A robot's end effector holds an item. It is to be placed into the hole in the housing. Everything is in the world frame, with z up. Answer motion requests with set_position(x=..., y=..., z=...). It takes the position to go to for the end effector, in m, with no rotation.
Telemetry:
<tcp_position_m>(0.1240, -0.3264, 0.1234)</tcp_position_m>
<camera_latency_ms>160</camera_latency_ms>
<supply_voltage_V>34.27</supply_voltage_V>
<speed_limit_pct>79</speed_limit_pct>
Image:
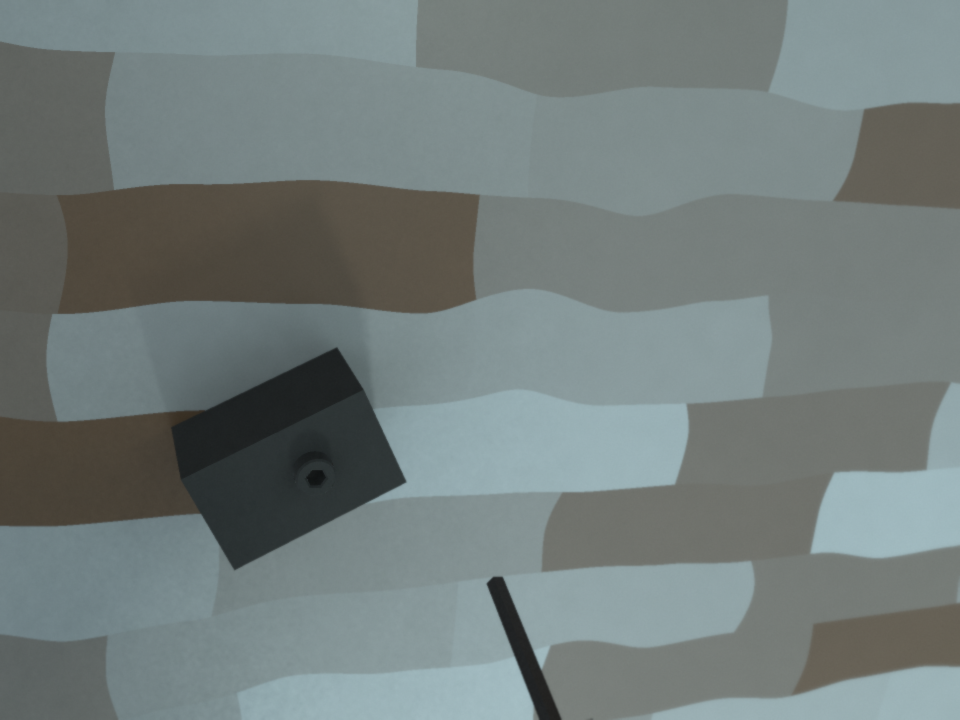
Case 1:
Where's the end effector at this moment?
(0.1240, -0.3264, 0.1234)
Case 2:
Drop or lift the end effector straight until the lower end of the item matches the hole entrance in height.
set_position(x=0.1240, y=-0.3264, z=0.0661)
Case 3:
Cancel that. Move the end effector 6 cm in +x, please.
set_position(x=0.1840, y=-0.3264, z=0.1234)
